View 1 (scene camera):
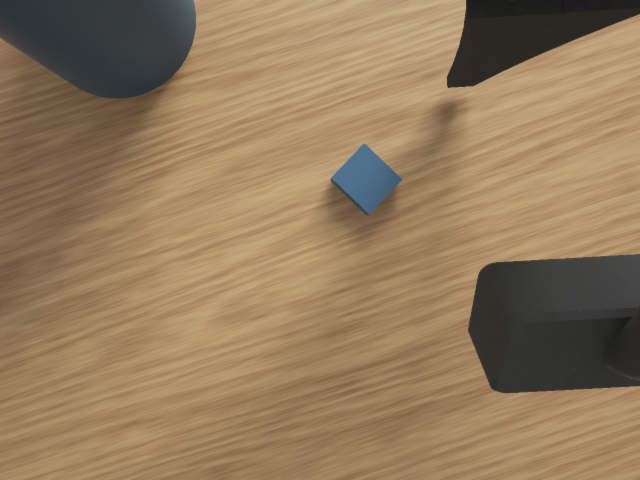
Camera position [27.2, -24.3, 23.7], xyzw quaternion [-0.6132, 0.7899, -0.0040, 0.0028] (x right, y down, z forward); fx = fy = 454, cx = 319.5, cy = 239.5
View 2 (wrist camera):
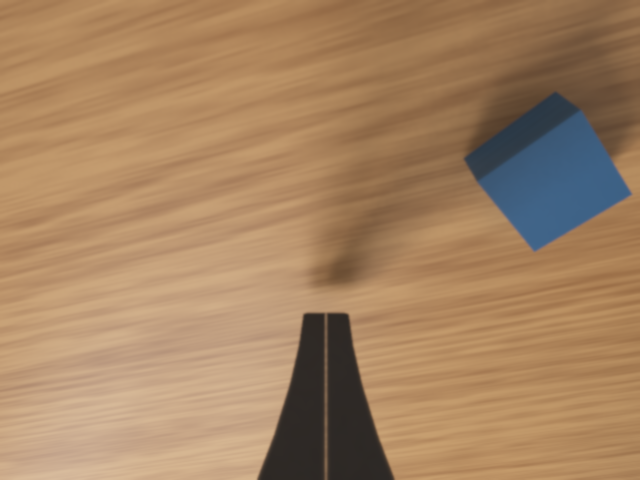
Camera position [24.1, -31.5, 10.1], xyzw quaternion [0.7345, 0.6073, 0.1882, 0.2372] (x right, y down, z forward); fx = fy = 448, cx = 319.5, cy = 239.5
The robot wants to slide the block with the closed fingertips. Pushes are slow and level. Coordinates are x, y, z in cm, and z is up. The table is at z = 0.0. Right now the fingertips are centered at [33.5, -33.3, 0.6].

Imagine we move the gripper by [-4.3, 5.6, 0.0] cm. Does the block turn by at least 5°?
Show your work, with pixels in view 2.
The push goes from [326, 317] to [533, 152].
In view 2, it goes mostly right.
The center of mass is at [544, 175].
The push's line passes above the center of mass.
Pushing right, above the center of mass, turns it clockwise.
Answer: Yes

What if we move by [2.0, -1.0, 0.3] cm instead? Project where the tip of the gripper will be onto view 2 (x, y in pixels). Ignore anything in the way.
[307, 371]
